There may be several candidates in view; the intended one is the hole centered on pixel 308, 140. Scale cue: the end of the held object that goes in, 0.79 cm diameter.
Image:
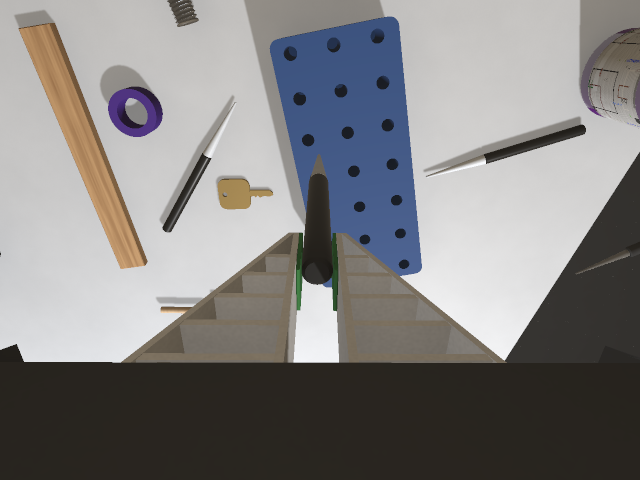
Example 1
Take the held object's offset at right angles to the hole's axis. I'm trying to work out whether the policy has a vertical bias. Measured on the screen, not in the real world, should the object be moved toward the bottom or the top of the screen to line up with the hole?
Bottom
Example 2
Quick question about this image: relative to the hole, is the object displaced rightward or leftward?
It's displaced rightward.
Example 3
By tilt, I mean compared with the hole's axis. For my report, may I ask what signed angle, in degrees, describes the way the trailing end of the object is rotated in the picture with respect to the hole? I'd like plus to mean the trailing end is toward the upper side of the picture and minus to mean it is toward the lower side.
+2°
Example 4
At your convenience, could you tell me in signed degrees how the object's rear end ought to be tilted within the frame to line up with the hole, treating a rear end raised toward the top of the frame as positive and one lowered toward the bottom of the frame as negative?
-2°
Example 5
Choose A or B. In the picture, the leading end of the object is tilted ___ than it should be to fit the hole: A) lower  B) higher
A
